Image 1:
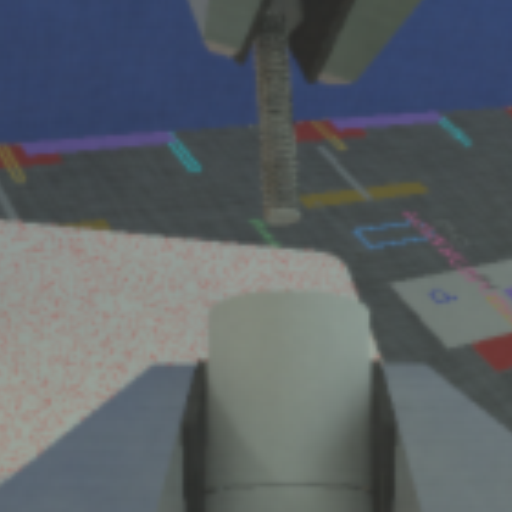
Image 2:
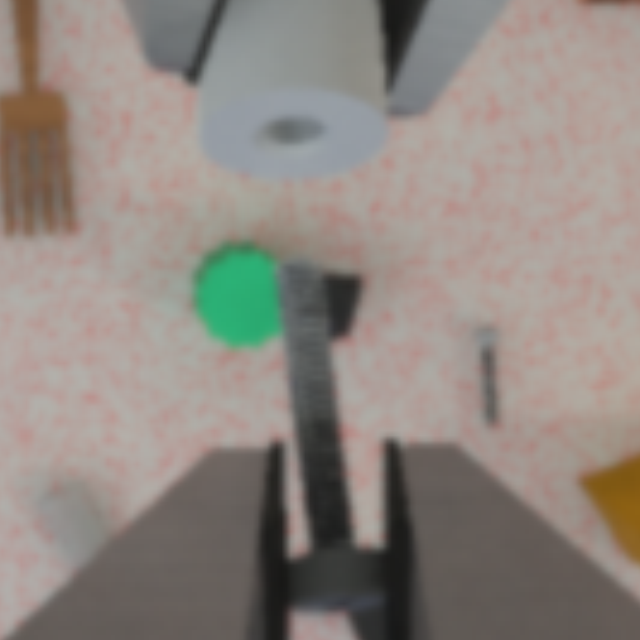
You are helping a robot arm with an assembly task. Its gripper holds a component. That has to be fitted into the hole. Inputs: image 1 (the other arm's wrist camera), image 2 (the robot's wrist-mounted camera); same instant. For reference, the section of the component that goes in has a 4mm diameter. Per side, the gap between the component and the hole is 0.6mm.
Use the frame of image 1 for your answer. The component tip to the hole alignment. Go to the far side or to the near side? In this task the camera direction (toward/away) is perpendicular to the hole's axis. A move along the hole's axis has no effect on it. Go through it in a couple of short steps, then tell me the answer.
Image 1: tip at [282, 219], hole at [288, 315]
Image 2: tip at [297, 266], hole at [293, 137]
Let g be the gap along the axis, d the offset away from image 1's camera, and s the offset to the right in image 1
s ≈ -0.6 mm
In image 1 it looks 10.1 mm out along the axis: 0.96 g - 0.29 d = 10.1
In image 2 it looks 10.6 mm out along the axis: 0.88 g + 0.43 d - 0.21 s = 10.6
Solving: g = 11.0 mm, d = 1.7 mm
=> near side
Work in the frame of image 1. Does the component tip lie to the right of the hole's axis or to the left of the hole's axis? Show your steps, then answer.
Tip at [282, 219], hole at [288, 315]
Gap along the axis ≈ 11.1 mm
Pushed straight in, it lands at [282, 320]
Its miss has a component of 6.3 px left
Scale that way ≈ 9.93 px/mm
Offset = 6.3 / 9.93 = 0.6 mm
=> left
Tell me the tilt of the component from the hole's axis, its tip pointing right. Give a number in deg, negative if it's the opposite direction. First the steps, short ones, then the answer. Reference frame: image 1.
Tip at [282, 219]
20 mm back along its center line: [271, 52]
If it were straight, that would be at [283, 55]
The difference has a component of 11.7 px left
At about 8.86 px/mm, that's 11.7 / 8.86 = 1.3 mm
Its tail end leans asin(1.3 / 20) = 4° that way, so its tip points right
=> 4
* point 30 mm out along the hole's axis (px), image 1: [288, 55]
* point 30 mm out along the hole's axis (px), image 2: [309, 485]
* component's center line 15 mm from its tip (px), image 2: [319, 441]
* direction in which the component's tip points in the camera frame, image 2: [-0.12, -0.90, 0.43]
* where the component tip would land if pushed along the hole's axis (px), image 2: [292, 147]
